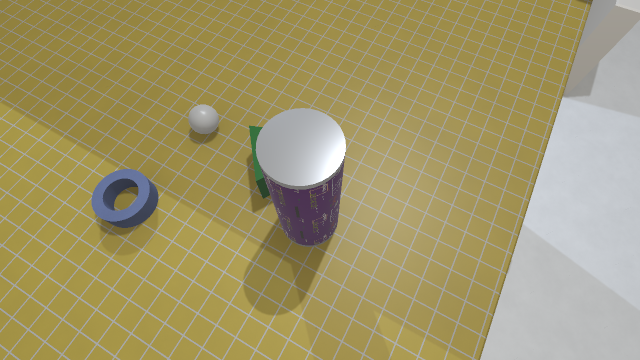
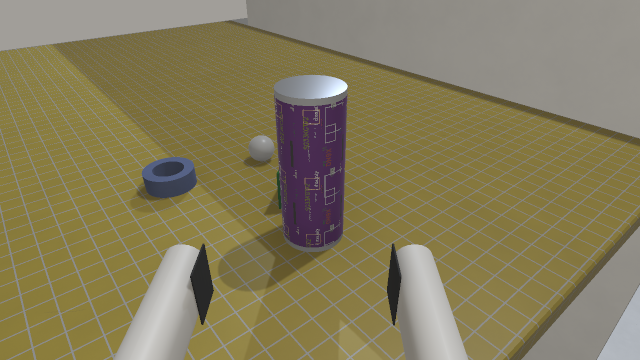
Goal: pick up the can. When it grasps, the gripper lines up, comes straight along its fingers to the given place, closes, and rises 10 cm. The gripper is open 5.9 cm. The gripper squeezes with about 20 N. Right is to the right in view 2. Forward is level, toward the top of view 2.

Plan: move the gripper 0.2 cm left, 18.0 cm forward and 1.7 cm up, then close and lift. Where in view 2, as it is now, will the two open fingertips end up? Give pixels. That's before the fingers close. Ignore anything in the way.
(264, 63) and (350, 63)

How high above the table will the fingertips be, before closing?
15.1 cm

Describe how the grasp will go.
The fingers miss it, and close on air.

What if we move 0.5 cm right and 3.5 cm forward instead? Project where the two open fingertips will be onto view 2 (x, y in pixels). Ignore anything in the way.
(241, 206) and (388, 206)

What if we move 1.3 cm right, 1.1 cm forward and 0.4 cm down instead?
(253, 254) and (419, 254)

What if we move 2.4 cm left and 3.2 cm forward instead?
(168, 210) and (317, 210)
